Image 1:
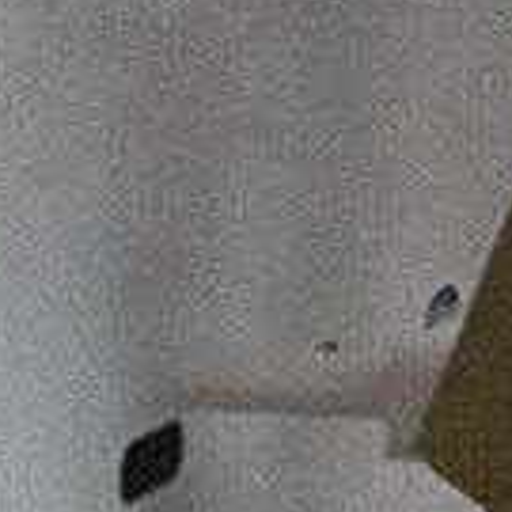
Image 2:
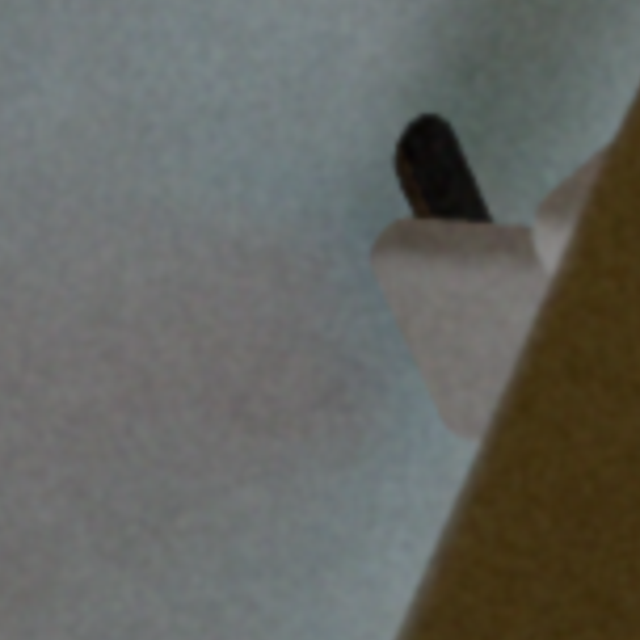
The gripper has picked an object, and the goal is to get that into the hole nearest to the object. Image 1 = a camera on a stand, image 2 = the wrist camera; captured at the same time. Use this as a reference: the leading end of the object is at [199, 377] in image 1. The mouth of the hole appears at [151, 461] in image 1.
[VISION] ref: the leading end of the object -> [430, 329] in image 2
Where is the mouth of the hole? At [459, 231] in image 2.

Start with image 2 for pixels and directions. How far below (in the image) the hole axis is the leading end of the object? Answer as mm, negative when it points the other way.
4.2
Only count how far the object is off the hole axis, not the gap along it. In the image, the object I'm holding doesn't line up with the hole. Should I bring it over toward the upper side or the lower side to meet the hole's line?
upper
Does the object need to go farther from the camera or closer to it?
Farther from the camera, by 3.8 mm.
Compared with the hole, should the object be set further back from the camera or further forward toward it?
Further back
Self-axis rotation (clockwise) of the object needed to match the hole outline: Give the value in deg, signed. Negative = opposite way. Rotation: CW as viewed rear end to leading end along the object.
-1
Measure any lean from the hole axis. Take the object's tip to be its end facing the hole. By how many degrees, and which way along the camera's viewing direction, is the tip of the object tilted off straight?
4° away from the camera
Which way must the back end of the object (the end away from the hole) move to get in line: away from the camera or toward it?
Away from the camera
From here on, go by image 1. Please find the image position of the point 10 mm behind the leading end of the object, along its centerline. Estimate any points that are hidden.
[362, 385]
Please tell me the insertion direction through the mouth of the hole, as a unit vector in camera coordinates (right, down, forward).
[-0.91, -0.07, 0.41]
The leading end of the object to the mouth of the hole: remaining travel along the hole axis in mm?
2.9 mm
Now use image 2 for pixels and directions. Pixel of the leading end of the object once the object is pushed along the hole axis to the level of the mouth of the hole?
[381, 324]
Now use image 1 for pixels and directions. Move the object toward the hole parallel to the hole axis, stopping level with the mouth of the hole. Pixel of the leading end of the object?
[152, 371]
